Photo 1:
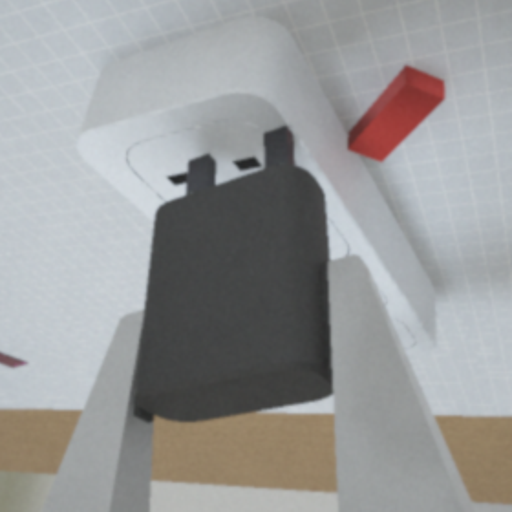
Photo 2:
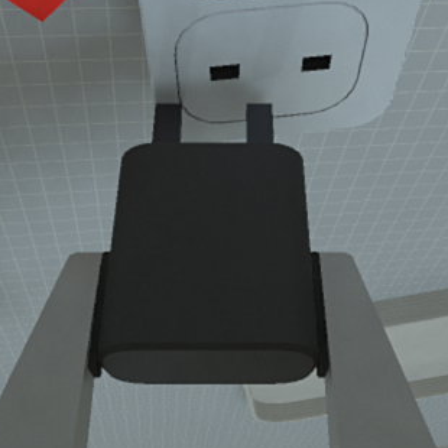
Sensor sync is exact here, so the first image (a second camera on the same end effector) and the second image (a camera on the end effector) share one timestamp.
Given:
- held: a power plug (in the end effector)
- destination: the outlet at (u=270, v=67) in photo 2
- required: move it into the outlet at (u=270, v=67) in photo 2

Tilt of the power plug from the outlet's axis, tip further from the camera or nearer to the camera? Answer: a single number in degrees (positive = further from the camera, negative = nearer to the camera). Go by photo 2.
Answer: 1
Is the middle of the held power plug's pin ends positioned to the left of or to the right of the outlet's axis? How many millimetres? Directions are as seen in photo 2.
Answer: Left, 15 mm
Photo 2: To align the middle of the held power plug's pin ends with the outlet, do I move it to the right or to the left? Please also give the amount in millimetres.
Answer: Right, 15 mm
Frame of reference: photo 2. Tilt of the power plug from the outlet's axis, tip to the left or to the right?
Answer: Right
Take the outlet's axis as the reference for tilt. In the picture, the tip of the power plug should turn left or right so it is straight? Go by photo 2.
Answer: left
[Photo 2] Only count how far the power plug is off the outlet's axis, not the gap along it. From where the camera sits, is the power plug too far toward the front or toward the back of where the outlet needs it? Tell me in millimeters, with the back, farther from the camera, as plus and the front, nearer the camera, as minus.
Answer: +7 mm
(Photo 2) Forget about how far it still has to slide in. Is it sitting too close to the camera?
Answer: No
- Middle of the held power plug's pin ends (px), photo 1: (239, 146)
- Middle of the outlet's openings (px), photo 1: (212, 171)
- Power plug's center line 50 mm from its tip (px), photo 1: (236, 324)
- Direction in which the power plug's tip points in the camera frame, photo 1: [0.00, -0.83, 0.56]
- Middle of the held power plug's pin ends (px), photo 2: (214, 107)
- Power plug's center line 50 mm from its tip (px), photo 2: (210, 291)
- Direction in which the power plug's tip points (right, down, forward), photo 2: [0.00, -0.83, 0.56]
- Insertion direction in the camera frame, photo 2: [-0.14, -0.82, 0.56]
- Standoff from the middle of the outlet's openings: 2 mm
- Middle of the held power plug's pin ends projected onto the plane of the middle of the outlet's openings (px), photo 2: (212, 101)
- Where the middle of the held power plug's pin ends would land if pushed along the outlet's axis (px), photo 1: (240, 140)
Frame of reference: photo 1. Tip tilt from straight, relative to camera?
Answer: 5° away from the camera.
